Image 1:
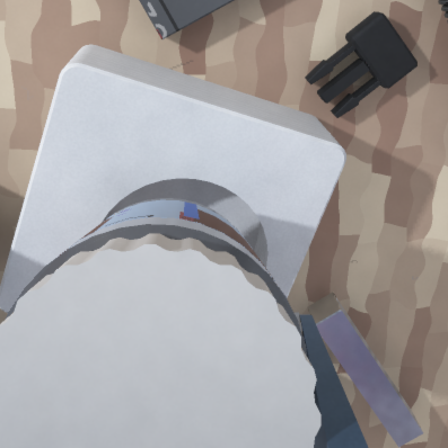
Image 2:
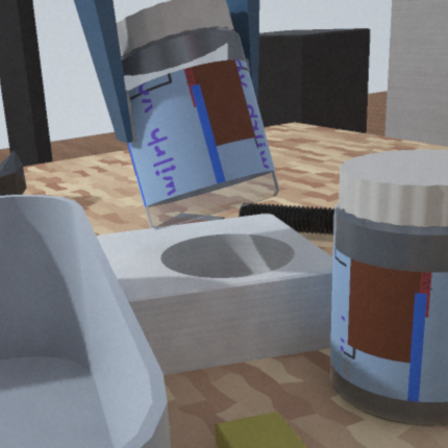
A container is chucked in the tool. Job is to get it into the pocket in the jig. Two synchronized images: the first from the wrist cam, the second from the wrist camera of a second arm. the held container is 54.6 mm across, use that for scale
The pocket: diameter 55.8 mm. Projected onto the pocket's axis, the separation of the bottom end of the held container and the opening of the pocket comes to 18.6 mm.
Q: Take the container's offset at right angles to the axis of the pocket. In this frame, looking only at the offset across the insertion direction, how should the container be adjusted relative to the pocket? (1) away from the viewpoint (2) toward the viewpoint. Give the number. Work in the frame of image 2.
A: 1
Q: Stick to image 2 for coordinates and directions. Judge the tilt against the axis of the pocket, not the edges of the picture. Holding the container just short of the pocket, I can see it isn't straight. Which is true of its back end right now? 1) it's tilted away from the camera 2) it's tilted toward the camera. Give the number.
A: 1
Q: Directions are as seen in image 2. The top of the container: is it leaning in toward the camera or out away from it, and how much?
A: Out away from the camera, 16 degrees
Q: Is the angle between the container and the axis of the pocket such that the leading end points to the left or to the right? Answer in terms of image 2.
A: Right
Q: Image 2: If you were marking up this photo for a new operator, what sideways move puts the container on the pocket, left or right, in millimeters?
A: Right, 4 mm
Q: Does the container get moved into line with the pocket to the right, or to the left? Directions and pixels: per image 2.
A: right
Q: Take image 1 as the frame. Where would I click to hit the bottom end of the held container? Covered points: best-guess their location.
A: x=166, y=293
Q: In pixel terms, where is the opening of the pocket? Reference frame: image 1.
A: x=181, y=259
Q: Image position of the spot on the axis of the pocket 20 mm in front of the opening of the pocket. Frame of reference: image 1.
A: x=182, y=296
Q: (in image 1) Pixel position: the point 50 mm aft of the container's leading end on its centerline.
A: x=156, y=354
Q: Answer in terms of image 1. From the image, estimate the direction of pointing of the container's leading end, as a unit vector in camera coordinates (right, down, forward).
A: [-0.08, 0.06, 0.99]
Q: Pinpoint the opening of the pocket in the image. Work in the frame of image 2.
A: x=226, y=254
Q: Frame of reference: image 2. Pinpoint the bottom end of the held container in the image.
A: x=215, y=213
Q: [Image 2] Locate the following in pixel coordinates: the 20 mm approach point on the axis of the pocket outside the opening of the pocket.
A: x=225, y=207
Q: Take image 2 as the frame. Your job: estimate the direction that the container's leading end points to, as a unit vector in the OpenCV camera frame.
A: [0.27, 0.96, 0.06]
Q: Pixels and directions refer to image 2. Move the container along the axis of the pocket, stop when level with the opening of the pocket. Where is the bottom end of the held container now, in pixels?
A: x=217, y=256
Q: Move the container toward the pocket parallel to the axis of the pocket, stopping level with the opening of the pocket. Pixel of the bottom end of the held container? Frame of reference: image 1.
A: x=166, y=259
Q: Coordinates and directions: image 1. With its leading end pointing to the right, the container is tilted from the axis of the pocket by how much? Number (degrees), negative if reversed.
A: 2
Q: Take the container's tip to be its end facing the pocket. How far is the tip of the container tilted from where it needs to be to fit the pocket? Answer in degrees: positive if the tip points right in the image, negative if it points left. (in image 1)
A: +2°
